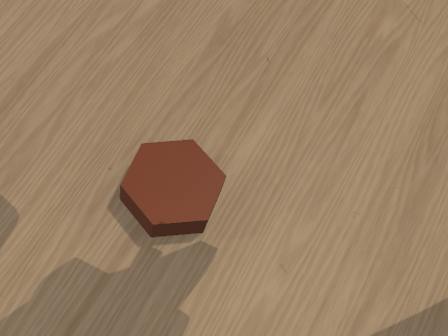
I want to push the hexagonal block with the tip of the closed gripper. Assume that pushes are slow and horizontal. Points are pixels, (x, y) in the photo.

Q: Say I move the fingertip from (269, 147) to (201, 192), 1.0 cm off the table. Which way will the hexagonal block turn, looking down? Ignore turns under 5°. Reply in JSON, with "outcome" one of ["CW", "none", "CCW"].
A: {"outcome": "CW"}

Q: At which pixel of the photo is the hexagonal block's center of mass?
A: (172, 187)

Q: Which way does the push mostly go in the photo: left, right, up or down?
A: left
